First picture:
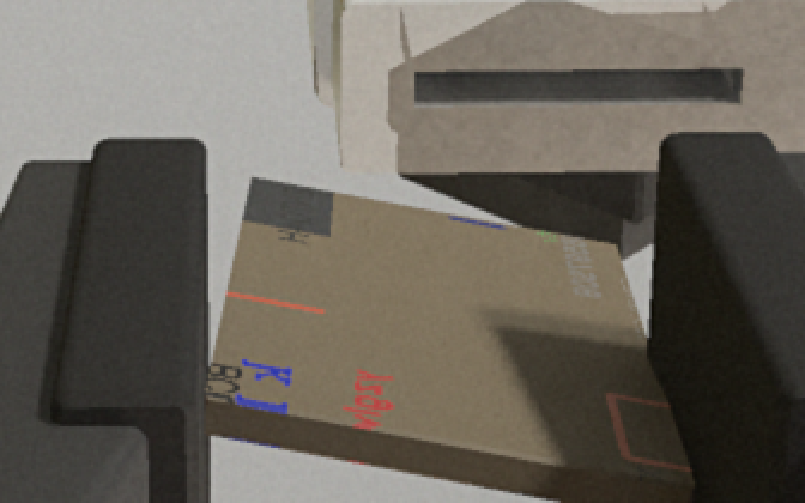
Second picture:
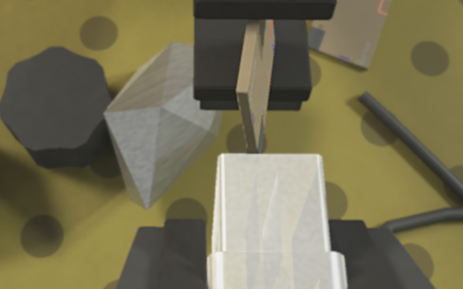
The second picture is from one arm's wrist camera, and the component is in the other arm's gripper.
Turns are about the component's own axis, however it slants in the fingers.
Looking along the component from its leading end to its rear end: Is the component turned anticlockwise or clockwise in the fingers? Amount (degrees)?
10.2° anticlockwise
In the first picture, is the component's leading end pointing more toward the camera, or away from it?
Away
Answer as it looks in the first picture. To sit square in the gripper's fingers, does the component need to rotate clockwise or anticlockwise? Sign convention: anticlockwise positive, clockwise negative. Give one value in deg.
10.2
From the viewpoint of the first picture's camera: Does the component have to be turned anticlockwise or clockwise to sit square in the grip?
Anticlockwise
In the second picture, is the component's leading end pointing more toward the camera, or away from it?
Toward
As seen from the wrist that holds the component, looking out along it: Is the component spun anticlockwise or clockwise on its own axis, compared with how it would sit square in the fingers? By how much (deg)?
10.2° clockwise
